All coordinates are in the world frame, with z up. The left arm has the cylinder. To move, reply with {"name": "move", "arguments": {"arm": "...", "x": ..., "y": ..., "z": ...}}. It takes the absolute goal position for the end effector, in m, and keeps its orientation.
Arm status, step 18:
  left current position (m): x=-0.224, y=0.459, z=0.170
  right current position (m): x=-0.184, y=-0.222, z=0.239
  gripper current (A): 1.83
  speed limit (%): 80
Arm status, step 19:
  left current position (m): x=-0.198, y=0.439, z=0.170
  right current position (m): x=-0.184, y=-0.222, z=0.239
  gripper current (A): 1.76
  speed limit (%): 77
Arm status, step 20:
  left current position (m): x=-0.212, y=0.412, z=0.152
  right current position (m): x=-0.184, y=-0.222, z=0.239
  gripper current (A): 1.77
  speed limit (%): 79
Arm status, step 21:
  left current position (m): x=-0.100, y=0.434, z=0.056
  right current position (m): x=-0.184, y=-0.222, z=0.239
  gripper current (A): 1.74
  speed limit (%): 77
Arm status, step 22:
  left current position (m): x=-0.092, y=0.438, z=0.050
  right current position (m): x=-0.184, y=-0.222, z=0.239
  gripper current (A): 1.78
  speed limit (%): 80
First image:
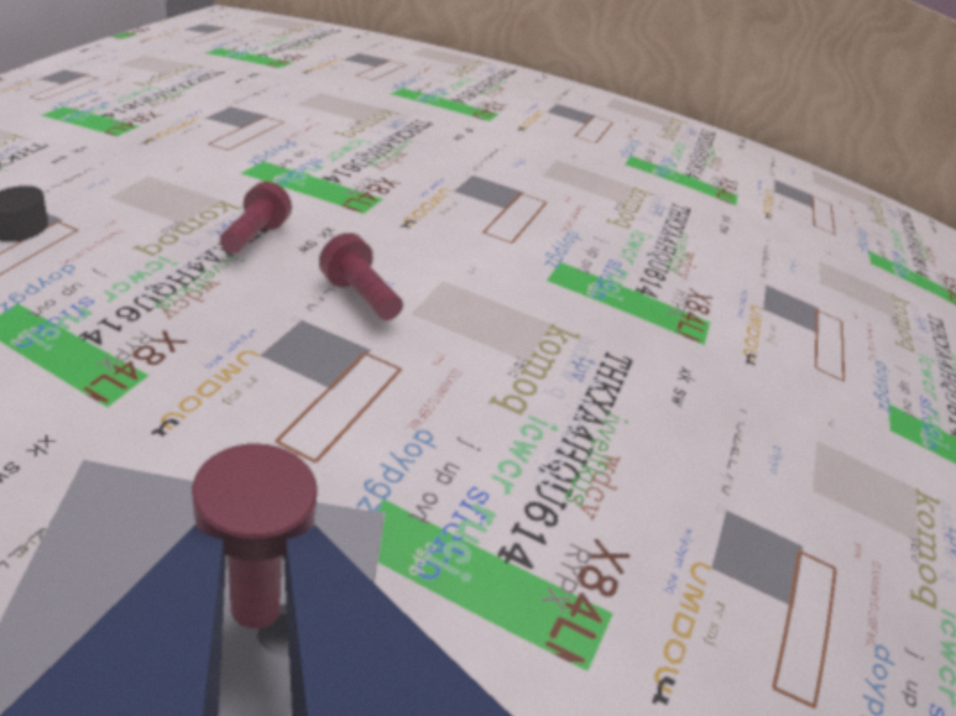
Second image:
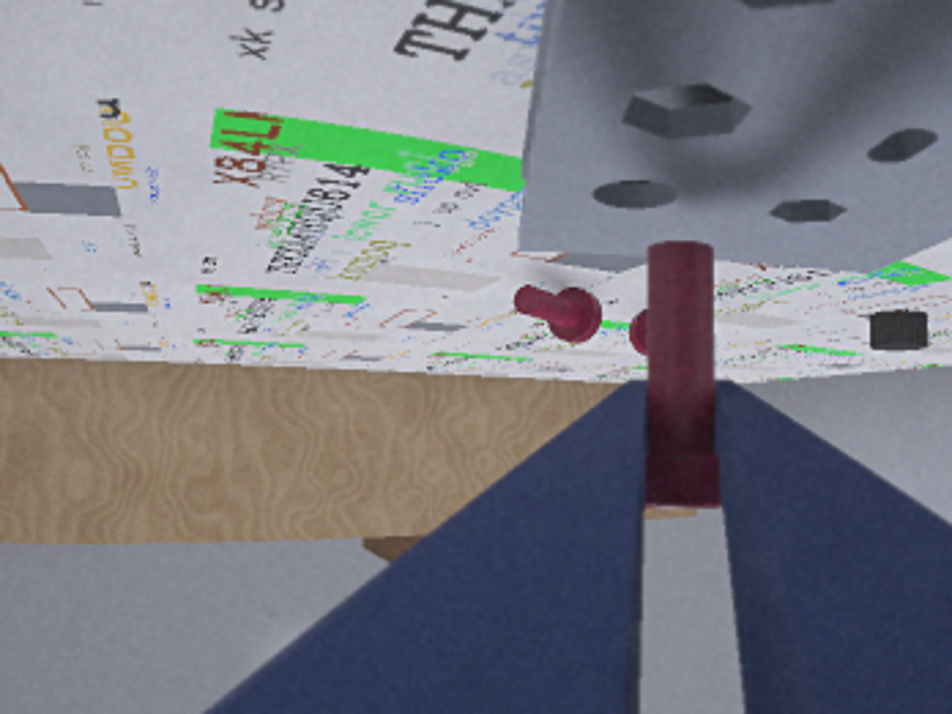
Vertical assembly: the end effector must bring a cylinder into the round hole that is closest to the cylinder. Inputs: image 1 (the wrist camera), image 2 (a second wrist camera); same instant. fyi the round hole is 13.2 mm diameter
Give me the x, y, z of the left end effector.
x=-0.092, y=0.438, z=0.050
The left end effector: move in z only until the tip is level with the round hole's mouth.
{"name": "move", "arguments": {"arm": "left", "x": -0.092, "y": 0.438, "z": 0.041}}
